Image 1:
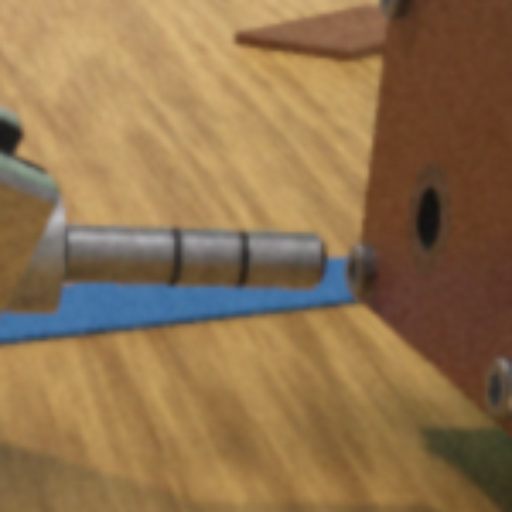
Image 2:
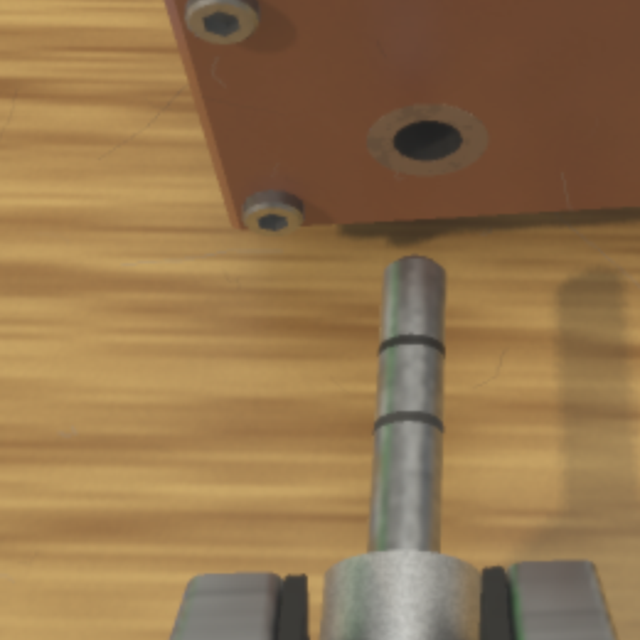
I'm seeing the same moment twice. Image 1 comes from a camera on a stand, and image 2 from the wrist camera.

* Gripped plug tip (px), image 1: (321, 261)
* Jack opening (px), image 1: (428, 218)
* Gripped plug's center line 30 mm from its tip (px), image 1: (55, 252)
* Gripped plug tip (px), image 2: (415, 266)
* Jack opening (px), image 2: (427, 140)
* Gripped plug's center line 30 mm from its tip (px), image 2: (402, 579)
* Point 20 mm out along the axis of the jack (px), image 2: (430, 318)
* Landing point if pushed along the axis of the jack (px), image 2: (414, 172)
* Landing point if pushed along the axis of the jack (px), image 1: (417, 263)

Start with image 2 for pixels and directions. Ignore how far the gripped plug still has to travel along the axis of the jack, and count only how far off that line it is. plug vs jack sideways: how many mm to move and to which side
1.4 mm, right

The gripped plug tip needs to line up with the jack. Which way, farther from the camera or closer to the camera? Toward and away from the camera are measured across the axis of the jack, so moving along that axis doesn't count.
Closer

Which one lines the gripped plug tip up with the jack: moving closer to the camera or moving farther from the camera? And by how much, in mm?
Closer, 5.6 mm

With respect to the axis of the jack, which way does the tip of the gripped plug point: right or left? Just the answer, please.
Right

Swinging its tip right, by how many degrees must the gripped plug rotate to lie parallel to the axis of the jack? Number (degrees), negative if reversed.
-2
